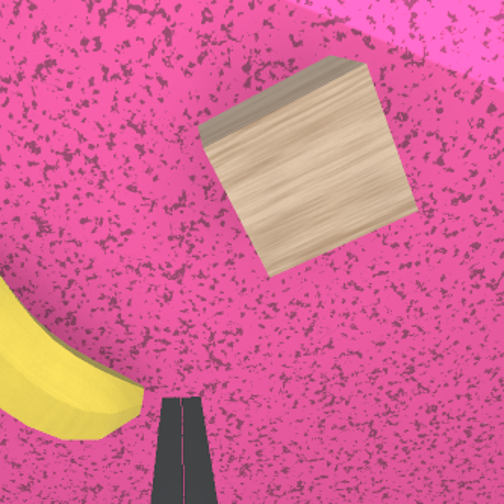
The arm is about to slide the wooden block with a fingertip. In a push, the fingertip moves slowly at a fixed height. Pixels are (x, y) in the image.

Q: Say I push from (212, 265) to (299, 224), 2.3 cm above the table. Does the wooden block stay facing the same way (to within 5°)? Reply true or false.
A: false
